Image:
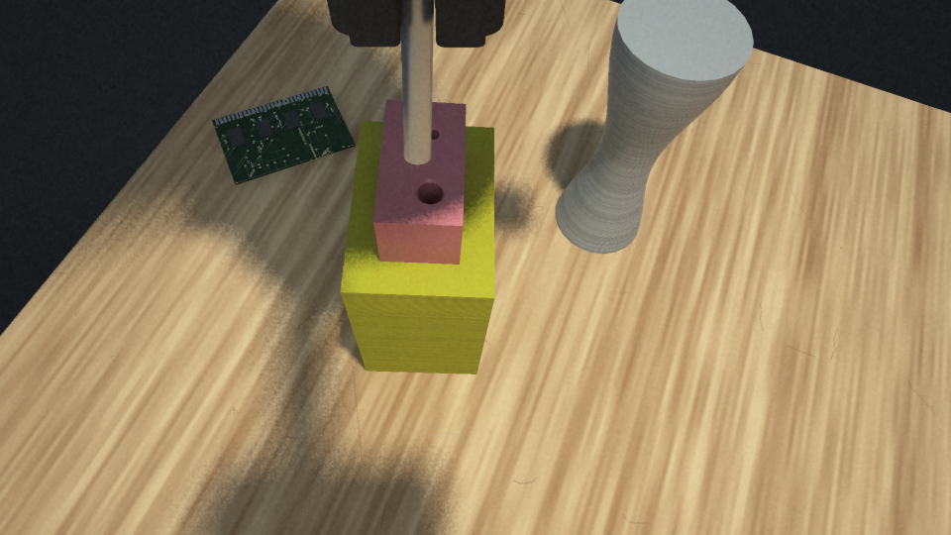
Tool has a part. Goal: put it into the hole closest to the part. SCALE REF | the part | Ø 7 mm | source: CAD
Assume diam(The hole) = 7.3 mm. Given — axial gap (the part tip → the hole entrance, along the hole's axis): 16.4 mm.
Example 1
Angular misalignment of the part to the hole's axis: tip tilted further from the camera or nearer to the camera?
Nearer

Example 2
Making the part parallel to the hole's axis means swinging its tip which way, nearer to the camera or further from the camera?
Further

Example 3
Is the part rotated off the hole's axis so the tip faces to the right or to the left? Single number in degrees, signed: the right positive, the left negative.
-1

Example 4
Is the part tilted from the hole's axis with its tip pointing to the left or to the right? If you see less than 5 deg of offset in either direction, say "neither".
neither

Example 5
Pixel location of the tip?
(417, 155)

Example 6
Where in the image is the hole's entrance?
(430, 191)

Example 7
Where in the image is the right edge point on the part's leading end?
(431, 156)

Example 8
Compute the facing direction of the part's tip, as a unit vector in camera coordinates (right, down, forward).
[-0.07, 0.65, 0.75]

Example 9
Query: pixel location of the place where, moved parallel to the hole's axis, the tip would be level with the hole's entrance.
(418, 191)

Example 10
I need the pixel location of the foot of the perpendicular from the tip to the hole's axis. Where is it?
(430, 156)
